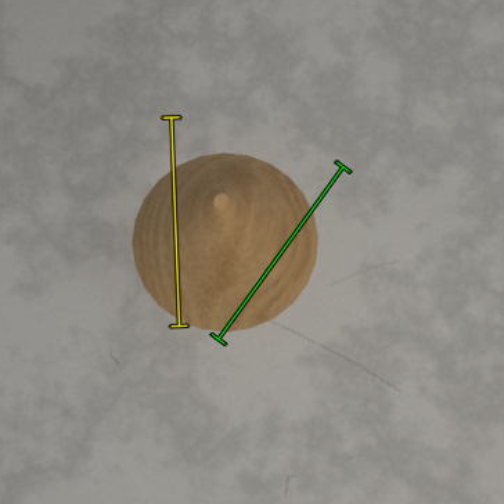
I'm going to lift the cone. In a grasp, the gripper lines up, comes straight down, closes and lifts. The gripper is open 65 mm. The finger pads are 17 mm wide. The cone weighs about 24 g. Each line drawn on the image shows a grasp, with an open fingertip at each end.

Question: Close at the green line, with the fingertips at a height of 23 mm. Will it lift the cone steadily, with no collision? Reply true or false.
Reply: false
